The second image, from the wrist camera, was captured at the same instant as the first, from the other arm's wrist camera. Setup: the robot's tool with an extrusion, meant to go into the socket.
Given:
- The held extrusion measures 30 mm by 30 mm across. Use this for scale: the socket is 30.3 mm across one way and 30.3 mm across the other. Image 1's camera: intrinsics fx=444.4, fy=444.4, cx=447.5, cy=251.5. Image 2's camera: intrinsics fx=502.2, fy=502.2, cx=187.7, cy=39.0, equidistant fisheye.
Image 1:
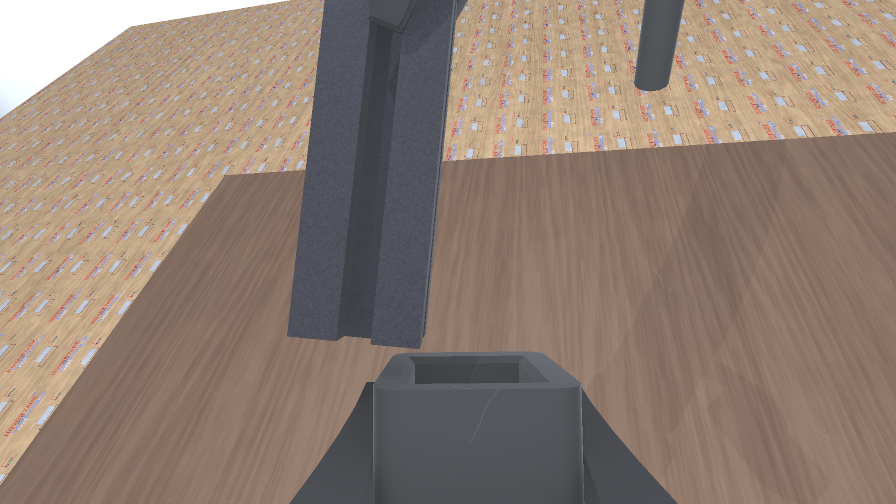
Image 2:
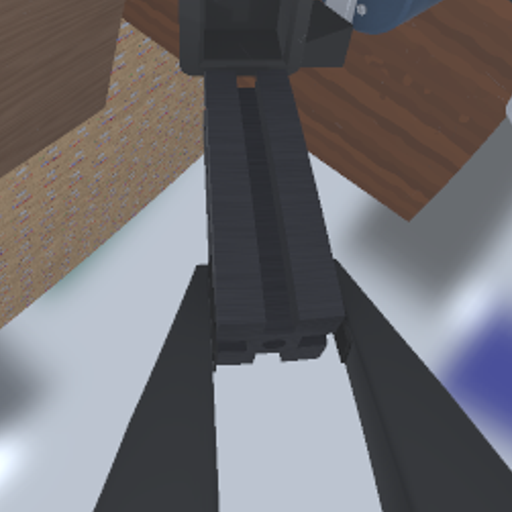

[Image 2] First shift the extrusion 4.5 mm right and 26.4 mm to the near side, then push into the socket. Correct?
No. Swing the extrusion's back end 6 deg to the far side, pivoting on its leading end. Then make that move, and guide it straight in.
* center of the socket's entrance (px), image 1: (469, 367)
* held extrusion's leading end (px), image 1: (365, 333)
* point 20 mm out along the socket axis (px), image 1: (468, 289)
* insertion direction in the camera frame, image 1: [0.01, 1.00, -0.06]
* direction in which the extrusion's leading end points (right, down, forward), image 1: [-0.09, 0.99, -0.05]
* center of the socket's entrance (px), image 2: (247, 31)
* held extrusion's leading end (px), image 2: (243, 101)
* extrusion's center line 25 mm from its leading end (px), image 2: (249, 149)
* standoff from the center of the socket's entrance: 8.9 mm
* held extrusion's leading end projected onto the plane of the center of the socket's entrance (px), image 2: (241, 85)
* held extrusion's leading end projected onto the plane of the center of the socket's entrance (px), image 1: (365, 368)
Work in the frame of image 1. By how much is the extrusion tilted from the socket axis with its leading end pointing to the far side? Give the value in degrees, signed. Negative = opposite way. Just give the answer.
1
